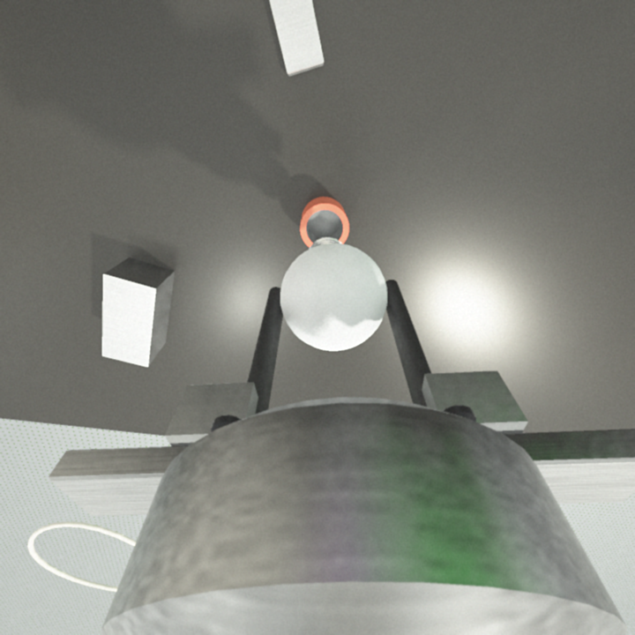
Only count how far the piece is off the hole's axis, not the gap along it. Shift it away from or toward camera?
Toward
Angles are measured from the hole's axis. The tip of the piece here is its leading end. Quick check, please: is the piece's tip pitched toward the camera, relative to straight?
Yes
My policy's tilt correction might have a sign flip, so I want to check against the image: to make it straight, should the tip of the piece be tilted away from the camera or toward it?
The tip should be tilted away from the camera.
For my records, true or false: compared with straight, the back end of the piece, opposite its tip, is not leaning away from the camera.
False
